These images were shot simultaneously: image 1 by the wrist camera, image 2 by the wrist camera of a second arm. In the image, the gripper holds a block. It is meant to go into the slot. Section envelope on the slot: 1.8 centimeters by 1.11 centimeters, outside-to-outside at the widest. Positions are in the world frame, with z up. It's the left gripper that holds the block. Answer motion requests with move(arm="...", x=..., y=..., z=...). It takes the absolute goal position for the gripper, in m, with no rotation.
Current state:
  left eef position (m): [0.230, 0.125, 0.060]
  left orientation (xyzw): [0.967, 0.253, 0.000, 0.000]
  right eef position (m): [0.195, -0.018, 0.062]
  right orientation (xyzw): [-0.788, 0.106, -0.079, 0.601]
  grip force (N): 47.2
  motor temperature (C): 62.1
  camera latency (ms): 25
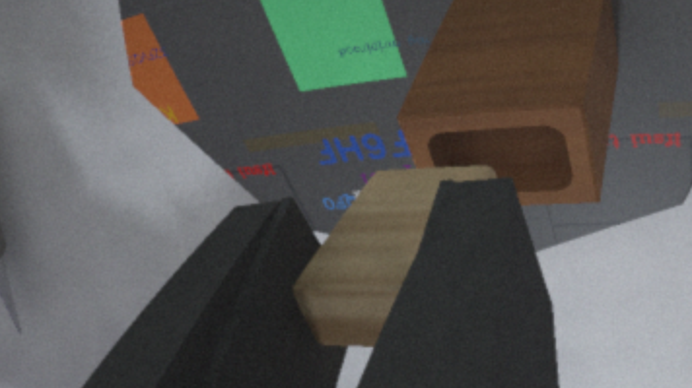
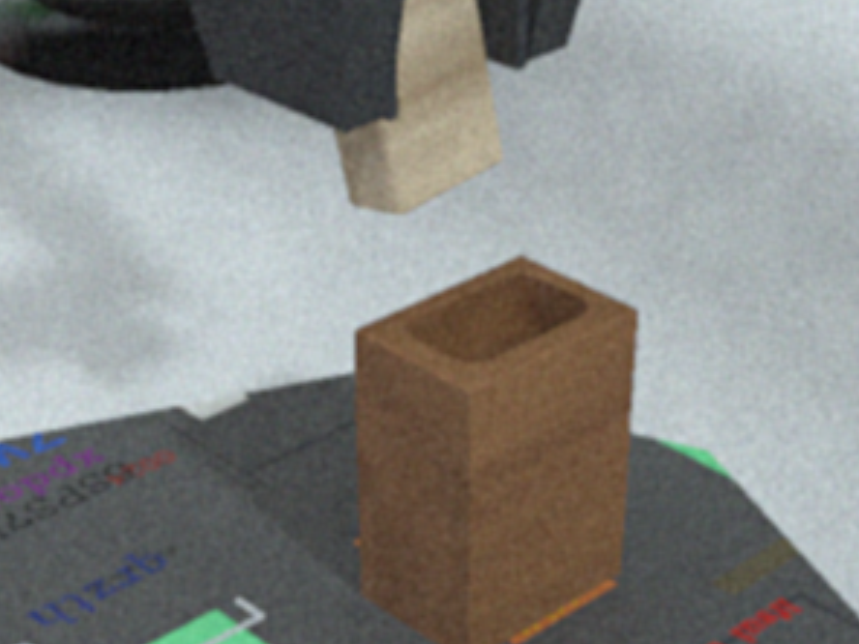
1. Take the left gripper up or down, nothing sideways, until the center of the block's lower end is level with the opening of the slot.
move(arm="left", x=0.230, y=0.125, z=0.047)
